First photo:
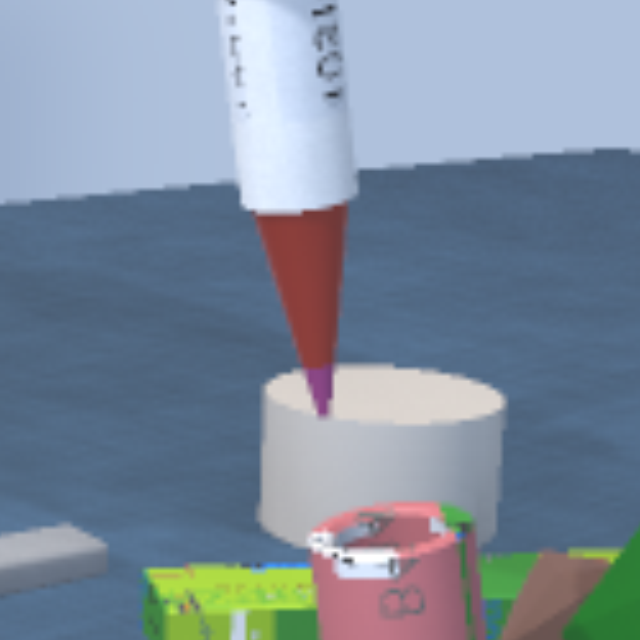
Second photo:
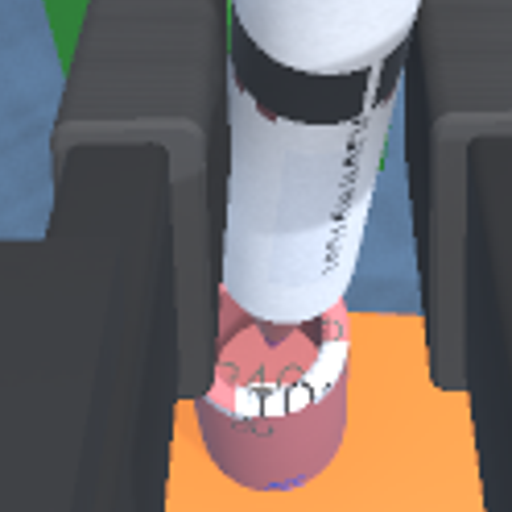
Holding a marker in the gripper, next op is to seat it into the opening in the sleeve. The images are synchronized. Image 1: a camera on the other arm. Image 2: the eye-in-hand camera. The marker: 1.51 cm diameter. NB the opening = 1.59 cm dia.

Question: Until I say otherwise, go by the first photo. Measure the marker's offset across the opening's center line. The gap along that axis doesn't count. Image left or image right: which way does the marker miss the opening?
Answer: Image left
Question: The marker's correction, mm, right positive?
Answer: 7.0 mm
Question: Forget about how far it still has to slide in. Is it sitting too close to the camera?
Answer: Yes
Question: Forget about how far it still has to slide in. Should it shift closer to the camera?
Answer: No
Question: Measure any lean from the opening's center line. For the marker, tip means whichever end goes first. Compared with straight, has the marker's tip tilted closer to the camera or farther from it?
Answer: Farther from the camera.
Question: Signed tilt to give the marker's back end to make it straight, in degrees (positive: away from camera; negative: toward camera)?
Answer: +4°
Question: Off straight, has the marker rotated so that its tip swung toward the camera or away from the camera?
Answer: Away from the camera
